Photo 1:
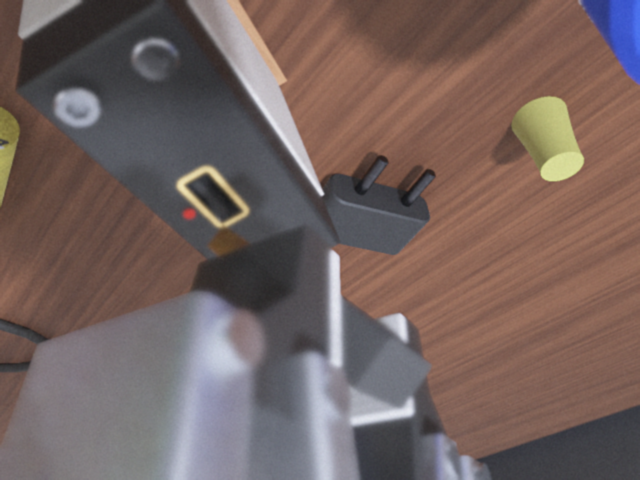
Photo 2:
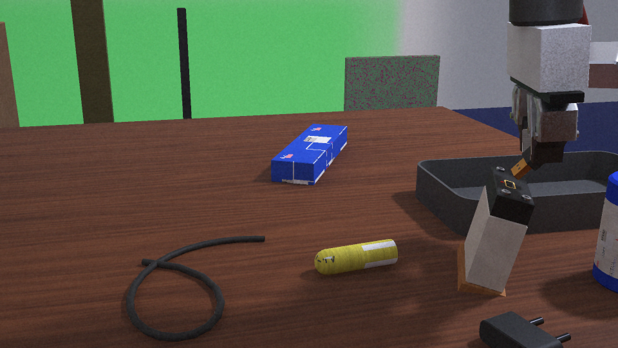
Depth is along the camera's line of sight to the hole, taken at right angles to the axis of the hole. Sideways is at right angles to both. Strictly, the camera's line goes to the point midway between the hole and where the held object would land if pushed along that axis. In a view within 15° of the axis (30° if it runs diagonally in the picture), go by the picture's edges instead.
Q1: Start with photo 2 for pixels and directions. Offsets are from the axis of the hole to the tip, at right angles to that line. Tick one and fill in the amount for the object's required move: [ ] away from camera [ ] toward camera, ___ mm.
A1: Away from camera, 5 mm

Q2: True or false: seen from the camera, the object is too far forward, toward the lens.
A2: True

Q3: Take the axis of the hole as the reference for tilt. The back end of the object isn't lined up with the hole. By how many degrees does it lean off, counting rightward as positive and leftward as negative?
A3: +27°
